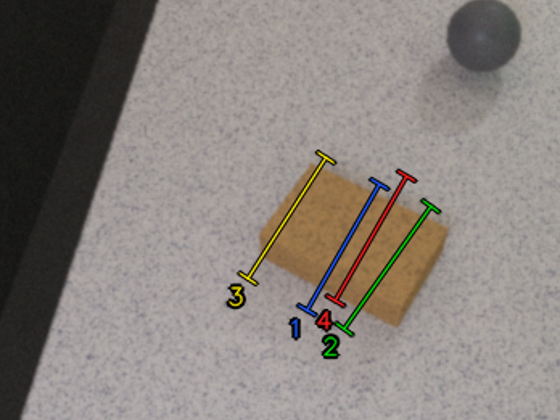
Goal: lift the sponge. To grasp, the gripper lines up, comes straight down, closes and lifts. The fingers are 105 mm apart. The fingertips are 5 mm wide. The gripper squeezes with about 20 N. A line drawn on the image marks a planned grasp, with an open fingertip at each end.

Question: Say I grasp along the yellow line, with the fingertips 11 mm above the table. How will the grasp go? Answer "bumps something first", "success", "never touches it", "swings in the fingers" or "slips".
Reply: success
